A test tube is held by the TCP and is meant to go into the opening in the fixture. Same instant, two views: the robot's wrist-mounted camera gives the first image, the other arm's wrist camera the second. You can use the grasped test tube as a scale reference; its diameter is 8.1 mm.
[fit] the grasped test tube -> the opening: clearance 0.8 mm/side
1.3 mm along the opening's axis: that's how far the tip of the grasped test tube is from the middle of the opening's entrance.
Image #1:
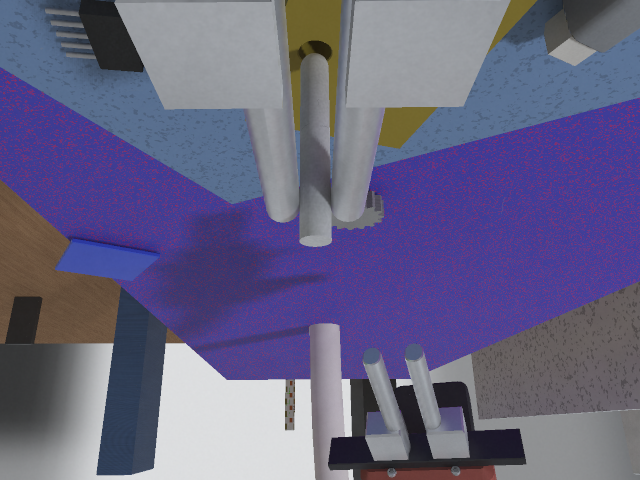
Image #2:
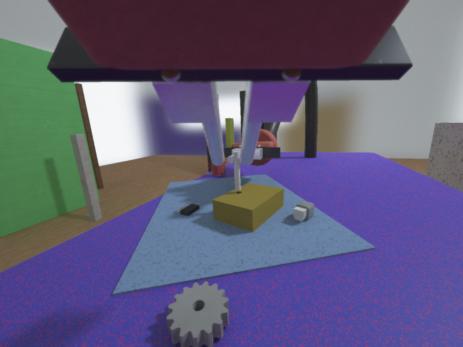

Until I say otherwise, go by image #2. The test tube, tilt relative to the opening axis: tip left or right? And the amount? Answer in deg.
0°
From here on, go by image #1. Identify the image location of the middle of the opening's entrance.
(315, 53)
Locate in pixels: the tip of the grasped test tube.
(314, 56)
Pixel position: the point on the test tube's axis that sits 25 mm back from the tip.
(314, 130)
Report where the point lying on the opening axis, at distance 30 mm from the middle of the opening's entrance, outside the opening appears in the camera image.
(316, 142)
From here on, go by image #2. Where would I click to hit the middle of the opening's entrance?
(238, 192)
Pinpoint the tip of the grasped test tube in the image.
(238, 191)
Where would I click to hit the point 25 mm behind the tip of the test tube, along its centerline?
(237, 174)
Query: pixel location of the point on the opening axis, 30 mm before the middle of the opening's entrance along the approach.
(237, 172)
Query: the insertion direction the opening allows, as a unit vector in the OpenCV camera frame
[0.04, 0.97, 0.23]
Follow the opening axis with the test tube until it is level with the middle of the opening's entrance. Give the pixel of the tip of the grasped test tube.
(238, 192)
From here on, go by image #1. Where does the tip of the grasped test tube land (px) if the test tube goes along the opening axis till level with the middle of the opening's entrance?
(314, 53)
